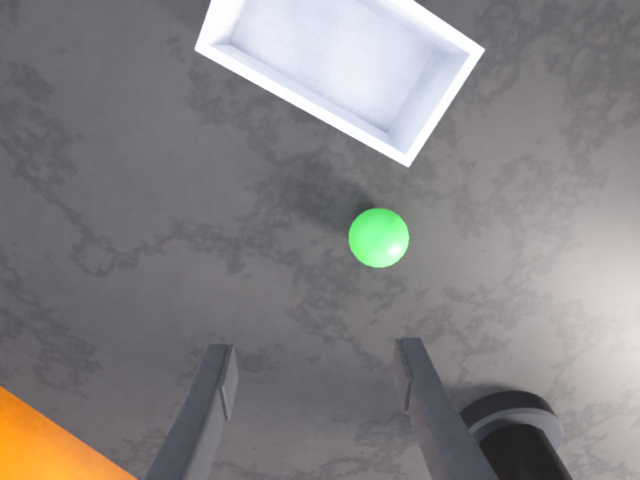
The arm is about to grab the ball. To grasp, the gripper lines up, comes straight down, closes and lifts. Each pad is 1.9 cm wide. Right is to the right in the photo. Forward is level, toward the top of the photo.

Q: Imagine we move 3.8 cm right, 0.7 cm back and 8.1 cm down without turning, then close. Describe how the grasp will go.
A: A finger catches its edge, and pushes it aside.

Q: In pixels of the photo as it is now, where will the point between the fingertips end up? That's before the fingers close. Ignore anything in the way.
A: (373, 270)

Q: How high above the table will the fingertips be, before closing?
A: 1.9 cm

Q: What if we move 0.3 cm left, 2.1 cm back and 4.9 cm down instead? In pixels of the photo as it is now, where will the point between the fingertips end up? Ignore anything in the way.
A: (307, 321)

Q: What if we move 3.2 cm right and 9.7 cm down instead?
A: (360, 248)
